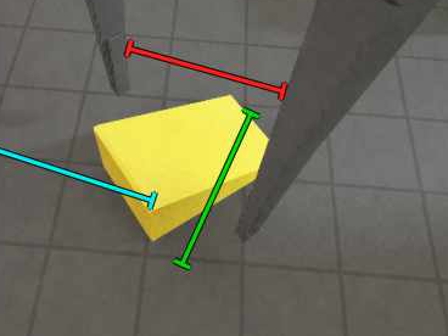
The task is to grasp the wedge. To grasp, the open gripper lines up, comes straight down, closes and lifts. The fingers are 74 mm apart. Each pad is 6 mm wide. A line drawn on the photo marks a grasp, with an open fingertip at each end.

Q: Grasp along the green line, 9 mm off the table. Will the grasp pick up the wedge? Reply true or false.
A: false
